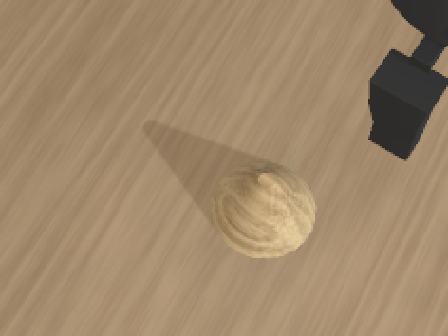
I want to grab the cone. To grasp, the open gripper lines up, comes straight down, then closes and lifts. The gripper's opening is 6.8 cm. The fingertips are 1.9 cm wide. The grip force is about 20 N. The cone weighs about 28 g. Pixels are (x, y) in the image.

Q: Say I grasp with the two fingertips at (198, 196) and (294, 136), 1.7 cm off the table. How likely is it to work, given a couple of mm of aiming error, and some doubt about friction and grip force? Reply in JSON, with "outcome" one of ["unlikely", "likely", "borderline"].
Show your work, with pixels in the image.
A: Way in: clear.
The fingers overlap it by 1.2 cm from their tips.
They meet a corner or a slope.
That's too steep for friction to hold.
Answer: {"outcome": "unlikely"}
